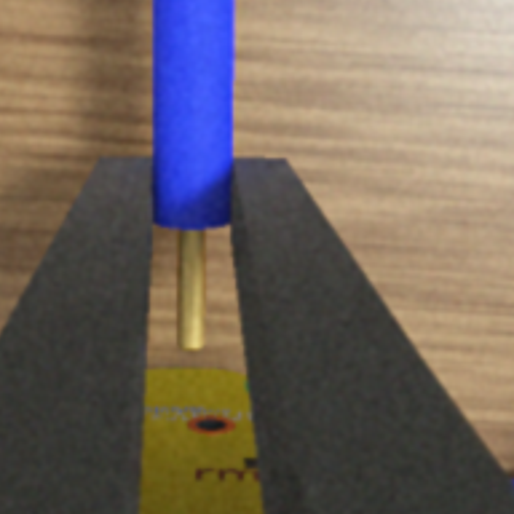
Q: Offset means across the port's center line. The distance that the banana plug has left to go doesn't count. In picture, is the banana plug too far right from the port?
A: No
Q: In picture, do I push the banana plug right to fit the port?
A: Yes
